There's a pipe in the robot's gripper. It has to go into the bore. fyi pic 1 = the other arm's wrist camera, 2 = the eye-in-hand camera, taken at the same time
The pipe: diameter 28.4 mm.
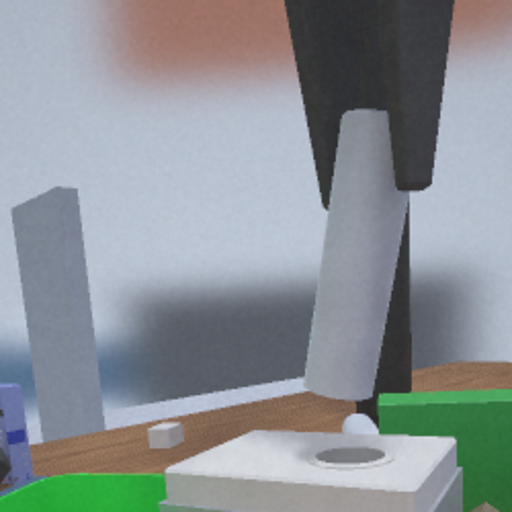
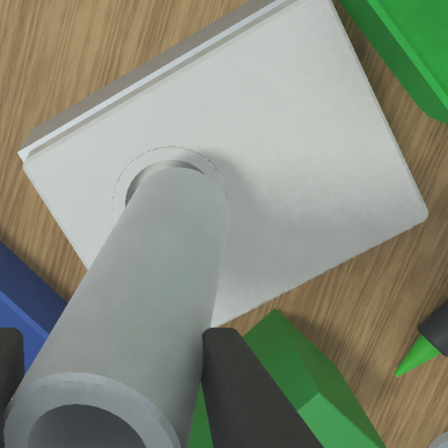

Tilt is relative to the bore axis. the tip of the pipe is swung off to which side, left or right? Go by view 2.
right

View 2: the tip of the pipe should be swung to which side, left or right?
left

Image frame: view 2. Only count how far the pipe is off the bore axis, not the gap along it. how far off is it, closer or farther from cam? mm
closer, 5 mm

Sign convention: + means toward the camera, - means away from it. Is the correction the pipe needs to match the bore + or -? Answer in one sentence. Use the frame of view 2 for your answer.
The correction is -.

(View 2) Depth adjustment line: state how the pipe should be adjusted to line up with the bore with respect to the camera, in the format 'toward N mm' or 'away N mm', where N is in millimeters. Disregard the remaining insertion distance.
away 5 mm

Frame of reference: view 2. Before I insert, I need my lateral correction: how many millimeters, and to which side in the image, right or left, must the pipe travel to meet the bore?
2 mm, left

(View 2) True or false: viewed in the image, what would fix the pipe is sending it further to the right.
False

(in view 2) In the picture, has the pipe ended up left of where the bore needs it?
No
